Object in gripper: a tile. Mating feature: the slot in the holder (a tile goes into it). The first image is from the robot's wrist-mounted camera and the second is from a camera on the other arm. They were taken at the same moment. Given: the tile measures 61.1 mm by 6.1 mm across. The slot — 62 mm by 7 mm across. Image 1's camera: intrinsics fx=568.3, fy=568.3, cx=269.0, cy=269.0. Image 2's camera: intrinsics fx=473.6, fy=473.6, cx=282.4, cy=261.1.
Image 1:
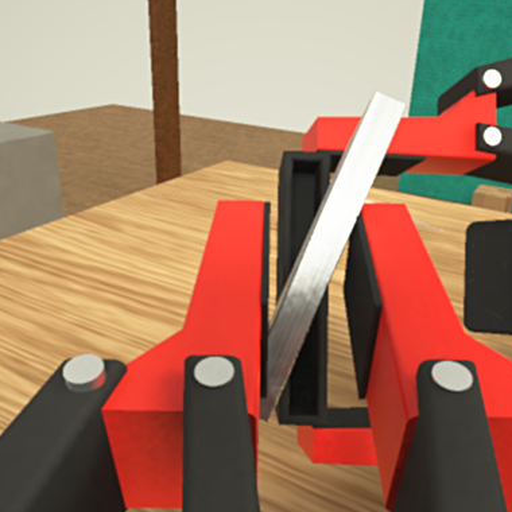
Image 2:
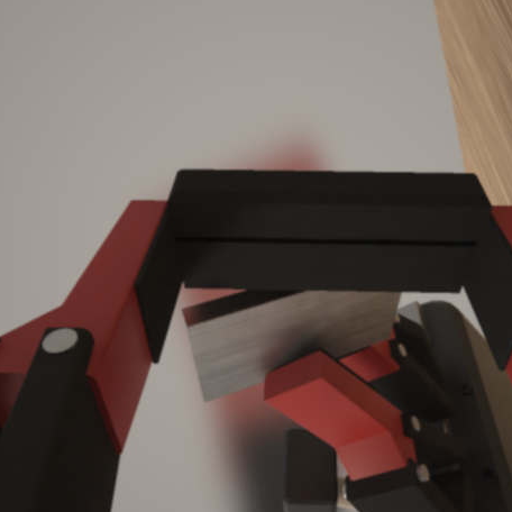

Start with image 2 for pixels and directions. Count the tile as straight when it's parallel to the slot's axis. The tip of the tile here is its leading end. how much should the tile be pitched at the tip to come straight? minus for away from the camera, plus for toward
-2.0°
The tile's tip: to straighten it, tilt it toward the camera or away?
Away, by 2.0°.
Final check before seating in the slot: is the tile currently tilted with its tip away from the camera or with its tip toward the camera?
It is tilted with its tip 2.0° toward the camera.
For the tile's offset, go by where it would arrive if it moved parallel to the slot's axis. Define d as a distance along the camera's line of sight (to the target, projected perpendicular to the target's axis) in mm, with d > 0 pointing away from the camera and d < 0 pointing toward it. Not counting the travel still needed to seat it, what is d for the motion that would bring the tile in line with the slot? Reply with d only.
0.6
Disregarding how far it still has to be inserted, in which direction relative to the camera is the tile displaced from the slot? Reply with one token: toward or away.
toward
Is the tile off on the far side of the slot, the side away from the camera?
No
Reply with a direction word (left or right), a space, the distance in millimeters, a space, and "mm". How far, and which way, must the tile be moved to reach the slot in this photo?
right 4.8 mm
